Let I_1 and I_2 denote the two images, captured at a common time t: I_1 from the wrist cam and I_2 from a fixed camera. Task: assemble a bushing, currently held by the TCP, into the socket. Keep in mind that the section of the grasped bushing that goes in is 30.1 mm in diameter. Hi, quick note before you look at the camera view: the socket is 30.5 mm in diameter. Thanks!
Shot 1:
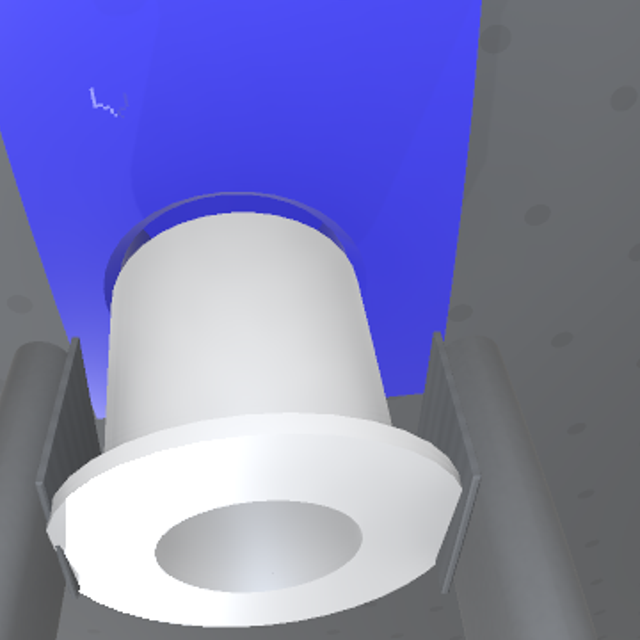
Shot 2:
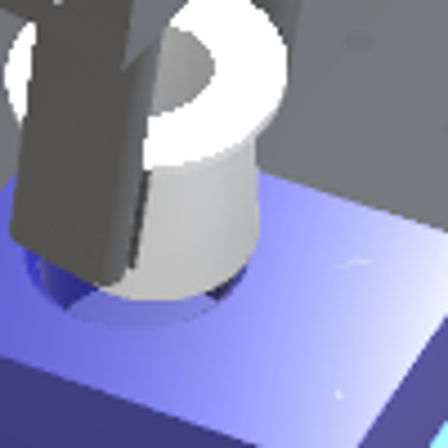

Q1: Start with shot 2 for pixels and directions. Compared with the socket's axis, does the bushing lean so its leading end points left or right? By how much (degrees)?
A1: 1° right

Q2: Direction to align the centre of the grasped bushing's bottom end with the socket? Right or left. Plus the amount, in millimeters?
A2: 3.6 mm left

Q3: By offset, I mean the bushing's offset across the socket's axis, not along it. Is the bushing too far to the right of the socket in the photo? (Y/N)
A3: Y

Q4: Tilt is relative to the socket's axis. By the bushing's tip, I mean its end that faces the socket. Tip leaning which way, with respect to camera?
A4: Away from the camera.

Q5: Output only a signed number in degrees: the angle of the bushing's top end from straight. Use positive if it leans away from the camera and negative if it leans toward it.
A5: -2
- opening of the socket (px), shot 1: (235, 294)
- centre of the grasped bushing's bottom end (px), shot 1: (235, 307)
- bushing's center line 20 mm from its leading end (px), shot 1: (248, 444)
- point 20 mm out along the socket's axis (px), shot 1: (240, 420)
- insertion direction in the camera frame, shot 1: [-0.04, -0.64, 0.76]
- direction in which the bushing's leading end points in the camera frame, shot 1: [-0.08, -0.64, 0.76]
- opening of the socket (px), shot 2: (137, 250)
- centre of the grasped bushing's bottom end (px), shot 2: (160, 229)
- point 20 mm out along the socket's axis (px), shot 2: (131, 152)
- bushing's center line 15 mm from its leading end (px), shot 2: (154, 157)
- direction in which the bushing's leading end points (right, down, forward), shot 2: [0.02, 0.63, 0.78]
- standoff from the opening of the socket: 6.3 mm
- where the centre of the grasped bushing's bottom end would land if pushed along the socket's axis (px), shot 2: (162, 260)
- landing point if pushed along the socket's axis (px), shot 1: (234, 271)

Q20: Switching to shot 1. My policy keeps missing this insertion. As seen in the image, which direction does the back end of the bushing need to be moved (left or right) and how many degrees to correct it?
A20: Left, 2 degrees

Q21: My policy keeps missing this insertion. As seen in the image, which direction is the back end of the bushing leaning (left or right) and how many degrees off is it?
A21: Right, 2 degrees
